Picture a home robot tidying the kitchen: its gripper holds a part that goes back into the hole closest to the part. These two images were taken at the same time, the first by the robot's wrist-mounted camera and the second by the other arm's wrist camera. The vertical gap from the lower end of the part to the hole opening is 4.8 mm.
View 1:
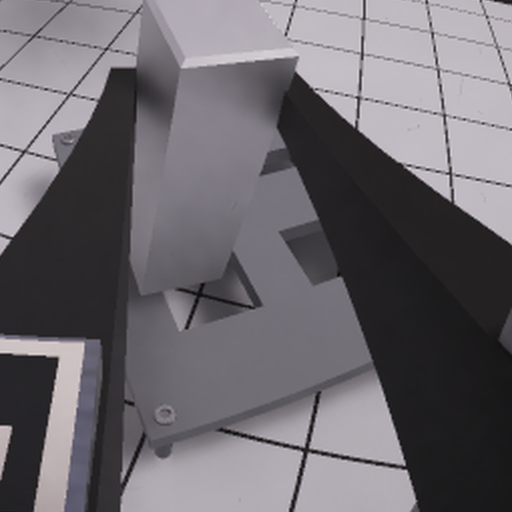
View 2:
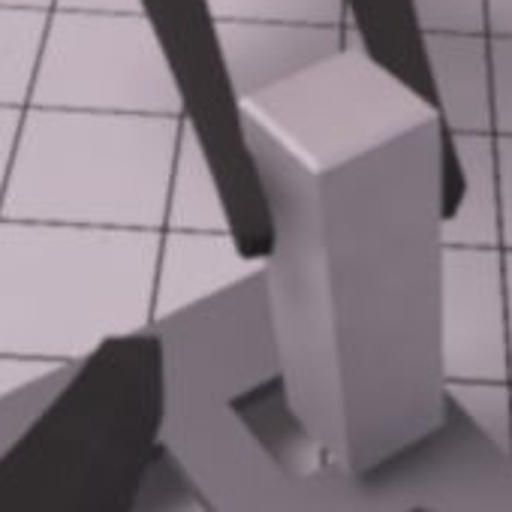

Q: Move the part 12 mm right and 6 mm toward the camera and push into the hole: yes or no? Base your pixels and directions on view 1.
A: No. Tilt the part's top 6° left and 6° away from the camera, pivoting on its tip. Then make that move, and push it straight in.
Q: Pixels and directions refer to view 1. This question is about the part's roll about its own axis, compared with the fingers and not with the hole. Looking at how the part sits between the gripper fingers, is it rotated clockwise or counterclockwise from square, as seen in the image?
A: Counterclockwise
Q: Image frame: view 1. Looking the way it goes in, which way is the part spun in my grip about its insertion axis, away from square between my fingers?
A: Counterclockwise
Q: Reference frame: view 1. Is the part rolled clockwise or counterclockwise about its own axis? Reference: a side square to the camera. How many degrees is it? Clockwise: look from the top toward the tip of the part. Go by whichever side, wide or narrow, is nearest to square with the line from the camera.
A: counterclockwise, 28°
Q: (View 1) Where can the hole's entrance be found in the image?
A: [205, 284]
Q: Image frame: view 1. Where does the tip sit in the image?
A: [169, 255]
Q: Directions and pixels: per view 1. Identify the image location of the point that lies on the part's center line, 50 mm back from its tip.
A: [195, 138]
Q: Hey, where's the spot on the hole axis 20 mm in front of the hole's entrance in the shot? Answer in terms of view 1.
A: [211, 241]
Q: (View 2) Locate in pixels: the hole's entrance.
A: [307, 415]
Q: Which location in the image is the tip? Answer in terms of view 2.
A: [365, 419]
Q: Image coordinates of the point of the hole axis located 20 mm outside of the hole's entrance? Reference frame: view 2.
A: [309, 360]
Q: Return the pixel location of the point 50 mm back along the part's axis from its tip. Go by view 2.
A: [350, 250]
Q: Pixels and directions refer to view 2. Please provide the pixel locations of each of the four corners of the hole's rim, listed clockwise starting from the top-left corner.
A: [226, 402], [321, 352], [388, 428], [291, 484]
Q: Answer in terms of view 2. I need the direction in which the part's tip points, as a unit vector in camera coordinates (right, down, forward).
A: [0.08, 0.65, 0.76]
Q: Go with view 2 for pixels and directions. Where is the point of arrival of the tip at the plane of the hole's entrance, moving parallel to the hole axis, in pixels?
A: [364, 431]
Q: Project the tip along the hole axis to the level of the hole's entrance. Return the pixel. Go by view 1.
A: [168, 264]
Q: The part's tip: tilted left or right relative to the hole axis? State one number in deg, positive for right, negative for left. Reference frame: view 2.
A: 7
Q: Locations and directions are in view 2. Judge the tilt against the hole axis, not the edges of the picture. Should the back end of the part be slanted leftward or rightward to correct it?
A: It should be slanted rightward.
